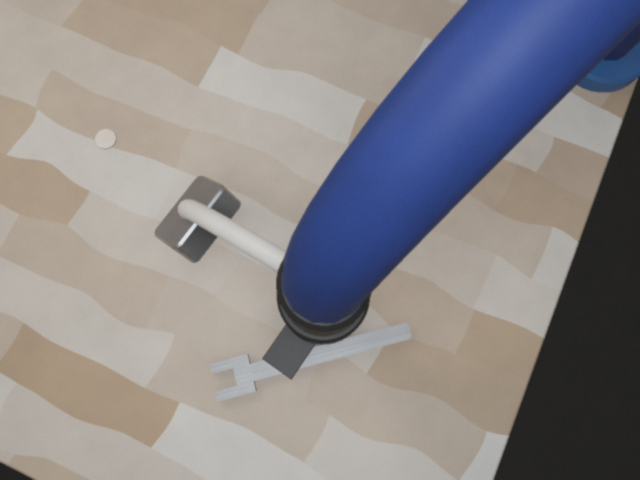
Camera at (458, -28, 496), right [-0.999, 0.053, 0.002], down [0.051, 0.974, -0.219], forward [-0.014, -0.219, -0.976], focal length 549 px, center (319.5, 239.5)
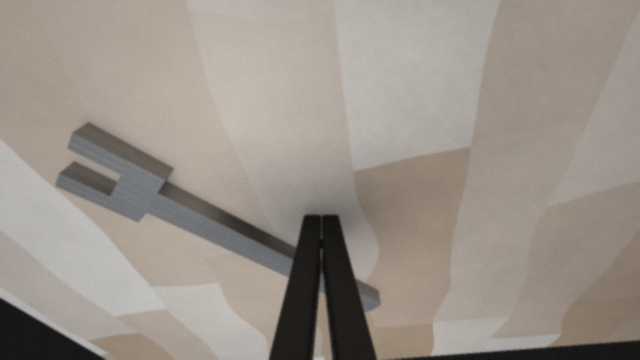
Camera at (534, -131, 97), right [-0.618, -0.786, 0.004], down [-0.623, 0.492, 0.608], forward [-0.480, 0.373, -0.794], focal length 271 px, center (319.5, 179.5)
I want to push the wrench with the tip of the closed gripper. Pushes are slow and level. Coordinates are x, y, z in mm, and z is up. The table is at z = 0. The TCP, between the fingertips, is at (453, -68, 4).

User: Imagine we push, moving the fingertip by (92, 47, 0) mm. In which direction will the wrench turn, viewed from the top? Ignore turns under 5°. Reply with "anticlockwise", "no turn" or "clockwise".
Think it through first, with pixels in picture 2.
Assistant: The push goes from (321, 229) to (87, 155).
In picture 2, it goes mostly left.
The center of mass is at (245, 240).
The push's line passes above the center of mass.
Pushing left, above the center of mass, turns it counterclockwise.
Answer: anticlockwise
